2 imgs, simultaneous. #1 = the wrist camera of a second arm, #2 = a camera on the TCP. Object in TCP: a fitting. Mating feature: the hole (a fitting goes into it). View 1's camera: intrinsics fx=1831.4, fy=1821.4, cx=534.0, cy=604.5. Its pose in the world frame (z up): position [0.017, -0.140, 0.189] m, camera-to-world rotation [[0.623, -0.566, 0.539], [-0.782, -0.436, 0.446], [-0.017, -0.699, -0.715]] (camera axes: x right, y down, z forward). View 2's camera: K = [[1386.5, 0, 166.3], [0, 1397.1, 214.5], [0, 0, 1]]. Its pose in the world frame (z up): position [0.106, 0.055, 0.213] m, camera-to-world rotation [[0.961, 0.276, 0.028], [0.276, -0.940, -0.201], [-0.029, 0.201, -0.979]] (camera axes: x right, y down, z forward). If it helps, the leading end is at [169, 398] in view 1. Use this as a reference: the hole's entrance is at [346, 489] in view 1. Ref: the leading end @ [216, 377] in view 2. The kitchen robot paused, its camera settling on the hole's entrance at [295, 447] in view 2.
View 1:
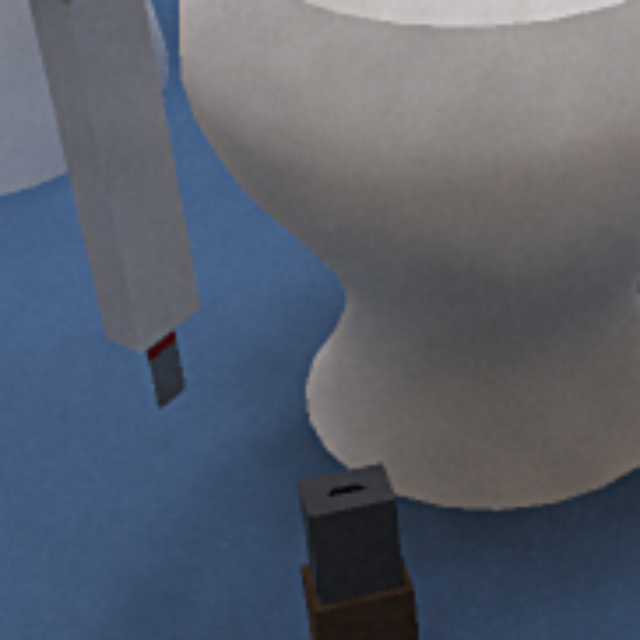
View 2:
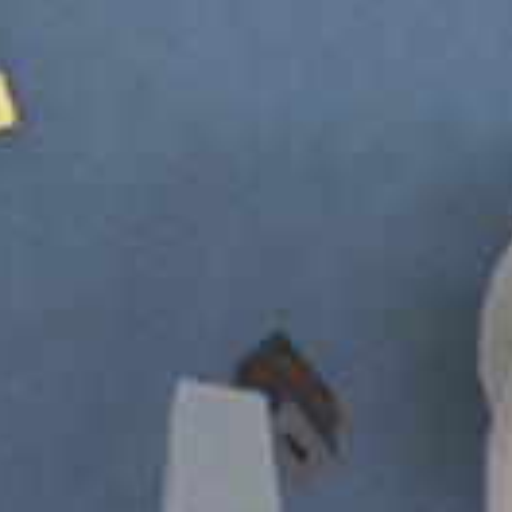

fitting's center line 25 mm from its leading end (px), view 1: [133, 223]
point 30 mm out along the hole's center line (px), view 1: [323, 301]
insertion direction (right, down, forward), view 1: [0.02, 0.70, 0.71]
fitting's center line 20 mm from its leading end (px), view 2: [217, 435]
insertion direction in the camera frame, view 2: [0.03, -0.20, 0.98]
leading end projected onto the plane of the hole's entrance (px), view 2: [215, 333]
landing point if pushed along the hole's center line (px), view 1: [193, 513]

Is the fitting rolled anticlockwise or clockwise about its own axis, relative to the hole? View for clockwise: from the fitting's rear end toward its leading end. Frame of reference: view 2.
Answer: anticlockwise

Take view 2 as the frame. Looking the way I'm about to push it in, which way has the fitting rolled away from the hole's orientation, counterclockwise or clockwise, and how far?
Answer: Counterclockwise, 40°.

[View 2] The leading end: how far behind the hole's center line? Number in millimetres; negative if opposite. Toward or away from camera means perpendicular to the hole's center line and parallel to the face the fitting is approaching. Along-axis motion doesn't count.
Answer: -17.4

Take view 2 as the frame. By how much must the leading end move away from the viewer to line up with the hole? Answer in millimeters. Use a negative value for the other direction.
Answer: 17.4

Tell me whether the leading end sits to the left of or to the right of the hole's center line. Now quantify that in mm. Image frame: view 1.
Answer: left, 19.7 mm
